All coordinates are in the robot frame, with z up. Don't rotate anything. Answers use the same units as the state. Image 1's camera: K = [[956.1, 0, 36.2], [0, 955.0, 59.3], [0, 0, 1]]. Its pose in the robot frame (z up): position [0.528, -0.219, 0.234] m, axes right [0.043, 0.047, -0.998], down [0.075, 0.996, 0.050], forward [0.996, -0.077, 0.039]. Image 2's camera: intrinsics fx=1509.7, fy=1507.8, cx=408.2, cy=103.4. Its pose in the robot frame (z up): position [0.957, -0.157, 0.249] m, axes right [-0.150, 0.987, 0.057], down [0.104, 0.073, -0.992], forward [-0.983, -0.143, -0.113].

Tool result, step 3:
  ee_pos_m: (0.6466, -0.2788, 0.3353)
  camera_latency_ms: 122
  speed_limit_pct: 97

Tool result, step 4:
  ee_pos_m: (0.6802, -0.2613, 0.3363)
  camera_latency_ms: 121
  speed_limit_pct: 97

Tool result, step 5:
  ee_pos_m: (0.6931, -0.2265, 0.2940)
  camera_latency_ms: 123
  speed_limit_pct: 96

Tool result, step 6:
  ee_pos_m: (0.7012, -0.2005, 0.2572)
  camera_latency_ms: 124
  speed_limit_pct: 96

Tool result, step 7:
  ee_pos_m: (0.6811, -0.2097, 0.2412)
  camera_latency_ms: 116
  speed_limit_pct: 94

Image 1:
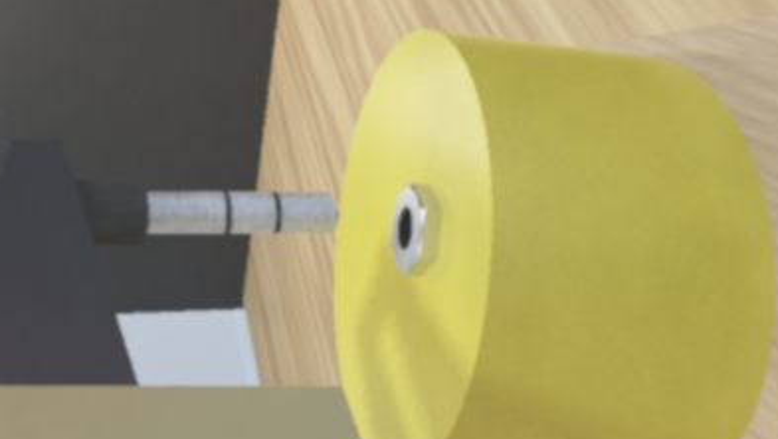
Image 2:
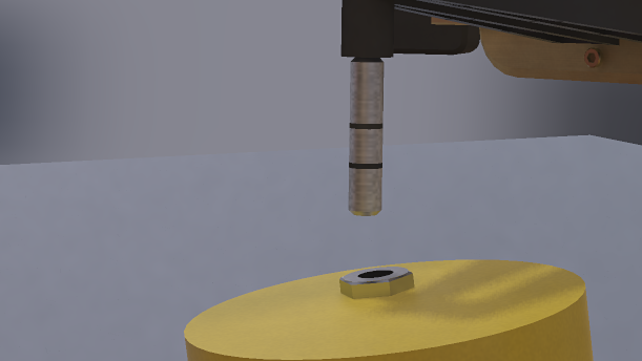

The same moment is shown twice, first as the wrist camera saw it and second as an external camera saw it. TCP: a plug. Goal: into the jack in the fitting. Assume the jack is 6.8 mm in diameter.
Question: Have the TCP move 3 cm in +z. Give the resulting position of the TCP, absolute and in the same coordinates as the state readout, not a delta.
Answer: (0.6811, -0.2097, 0.2712)

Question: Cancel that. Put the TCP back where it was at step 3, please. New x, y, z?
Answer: (0.6466, -0.2788, 0.3353)

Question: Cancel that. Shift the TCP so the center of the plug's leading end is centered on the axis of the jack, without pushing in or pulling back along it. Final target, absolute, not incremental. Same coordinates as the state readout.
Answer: (0.6829, -0.2087, 0.2414)
